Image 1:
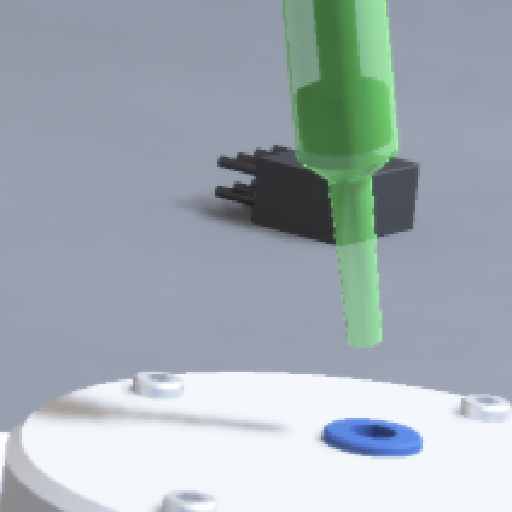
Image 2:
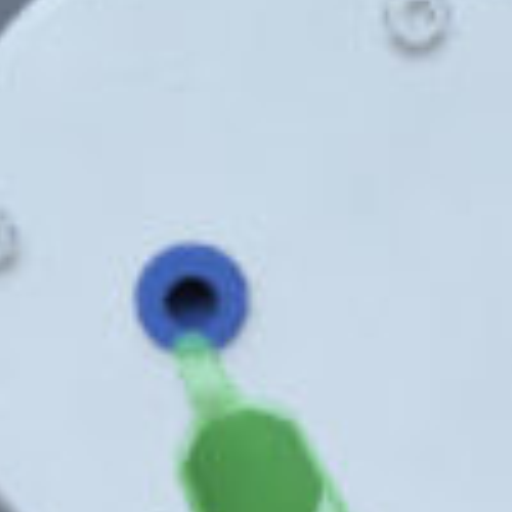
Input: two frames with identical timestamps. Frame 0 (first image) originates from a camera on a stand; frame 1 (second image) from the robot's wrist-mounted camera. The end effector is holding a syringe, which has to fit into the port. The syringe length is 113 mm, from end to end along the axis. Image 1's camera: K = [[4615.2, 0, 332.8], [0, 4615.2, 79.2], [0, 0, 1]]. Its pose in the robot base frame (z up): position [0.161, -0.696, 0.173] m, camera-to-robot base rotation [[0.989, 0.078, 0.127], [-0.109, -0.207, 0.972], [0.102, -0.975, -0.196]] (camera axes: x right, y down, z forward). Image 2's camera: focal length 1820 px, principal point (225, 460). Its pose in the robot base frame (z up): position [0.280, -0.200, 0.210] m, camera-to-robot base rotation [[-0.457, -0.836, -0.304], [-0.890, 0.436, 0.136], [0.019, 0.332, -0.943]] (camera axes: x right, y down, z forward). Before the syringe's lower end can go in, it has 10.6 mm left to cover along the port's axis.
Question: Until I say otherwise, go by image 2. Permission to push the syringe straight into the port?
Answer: No. Swing the syringe's back end 11° left and 7° toward the top of the picture, pivoting on its tip. Shift the syringe 0.0023 m toward the top of the picture. Then push it straight in.
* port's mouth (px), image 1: (373, 431)
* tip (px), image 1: (364, 340)
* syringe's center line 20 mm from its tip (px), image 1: (350, 180)
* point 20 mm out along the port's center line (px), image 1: (391, 266)
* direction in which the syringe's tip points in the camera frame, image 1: [0.09, 0.94, 0.32]
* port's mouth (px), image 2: (191, 302)
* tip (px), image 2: (192, 352)
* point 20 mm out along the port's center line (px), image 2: (192, 356)
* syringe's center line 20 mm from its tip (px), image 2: (233, 441)
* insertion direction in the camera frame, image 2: [-0.02, -0.33, 0.94]
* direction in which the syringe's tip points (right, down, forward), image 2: [-0.20, -0.45, 0.87]
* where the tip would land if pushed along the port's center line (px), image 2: (191, 324)
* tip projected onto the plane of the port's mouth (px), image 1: (355, 427)
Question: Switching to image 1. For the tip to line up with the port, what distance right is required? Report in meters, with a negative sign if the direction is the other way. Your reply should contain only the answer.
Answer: +0.0022
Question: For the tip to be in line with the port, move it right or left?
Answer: right
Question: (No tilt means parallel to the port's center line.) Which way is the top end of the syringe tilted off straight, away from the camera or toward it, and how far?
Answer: Toward the camera, 8 degrees
